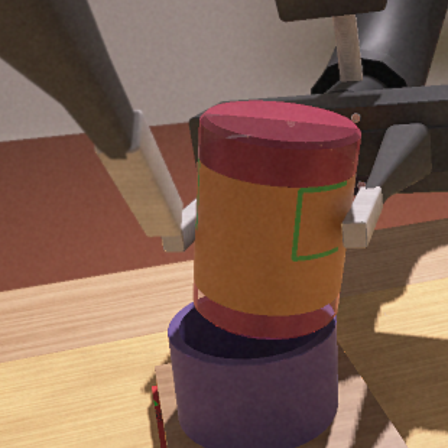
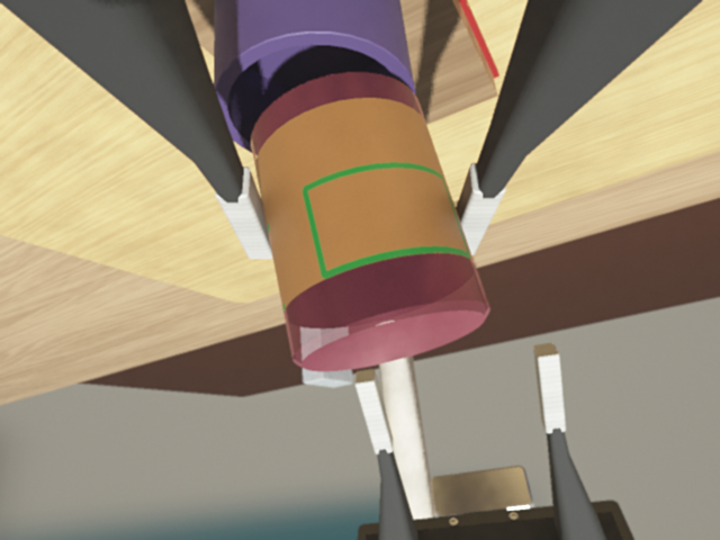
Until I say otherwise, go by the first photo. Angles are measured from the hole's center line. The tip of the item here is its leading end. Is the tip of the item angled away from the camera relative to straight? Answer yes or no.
yes

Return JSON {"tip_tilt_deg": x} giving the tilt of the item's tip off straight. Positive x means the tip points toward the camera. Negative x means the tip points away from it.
{"tip_tilt_deg": -3}

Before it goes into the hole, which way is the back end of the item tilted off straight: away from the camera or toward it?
The back end is tilted 3° toward the camera.

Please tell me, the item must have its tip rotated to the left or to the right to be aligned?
To the right.

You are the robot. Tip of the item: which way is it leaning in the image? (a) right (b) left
b

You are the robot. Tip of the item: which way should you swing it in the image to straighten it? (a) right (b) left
a

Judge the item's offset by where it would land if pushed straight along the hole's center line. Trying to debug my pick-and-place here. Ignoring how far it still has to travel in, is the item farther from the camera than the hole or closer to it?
Closer

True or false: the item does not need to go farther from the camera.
False

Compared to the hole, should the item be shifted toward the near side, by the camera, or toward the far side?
Toward the far side, 2.0 mm.

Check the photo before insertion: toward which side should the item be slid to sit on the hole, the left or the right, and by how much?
The left, 5.9 mm

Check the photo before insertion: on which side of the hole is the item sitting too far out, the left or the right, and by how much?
The right, 5.9 mm

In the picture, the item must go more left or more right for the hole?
More left
